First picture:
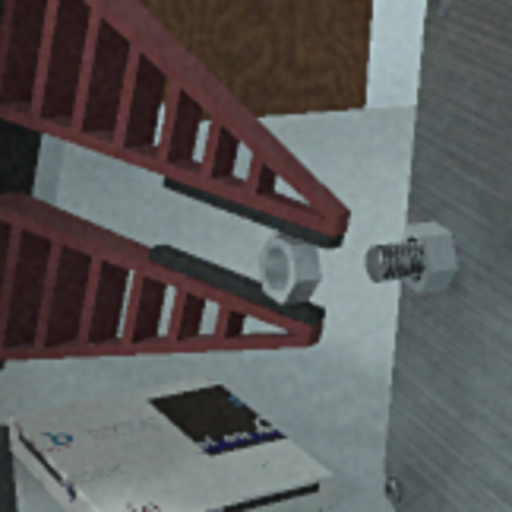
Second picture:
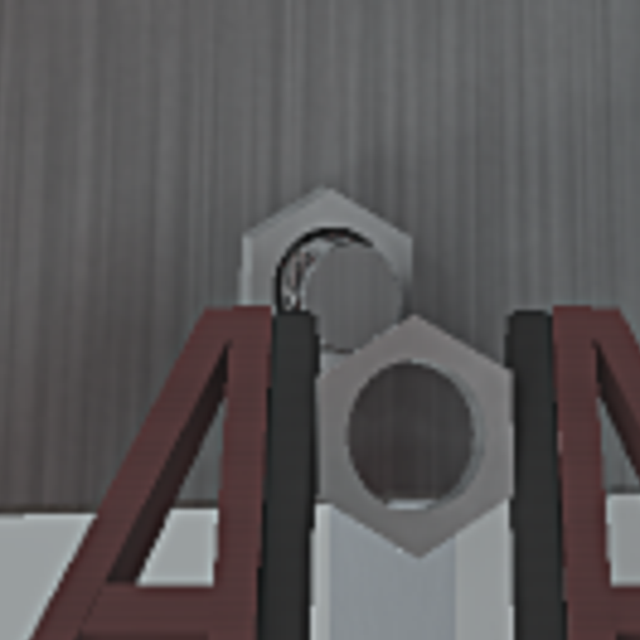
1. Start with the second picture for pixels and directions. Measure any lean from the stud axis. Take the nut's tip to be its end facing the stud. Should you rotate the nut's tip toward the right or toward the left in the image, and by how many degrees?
Toward the left, 5.5°
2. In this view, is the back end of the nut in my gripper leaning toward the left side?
Yes
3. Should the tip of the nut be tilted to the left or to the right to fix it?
The tip should be tilted to the left.
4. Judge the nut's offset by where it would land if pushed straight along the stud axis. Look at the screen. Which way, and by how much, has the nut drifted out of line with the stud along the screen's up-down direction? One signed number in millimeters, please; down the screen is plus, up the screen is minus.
+5.8 mm
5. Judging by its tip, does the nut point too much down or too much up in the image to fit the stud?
down
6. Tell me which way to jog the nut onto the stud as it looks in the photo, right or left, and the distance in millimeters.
Left, 1.4 millimeters
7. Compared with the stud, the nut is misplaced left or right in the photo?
Right
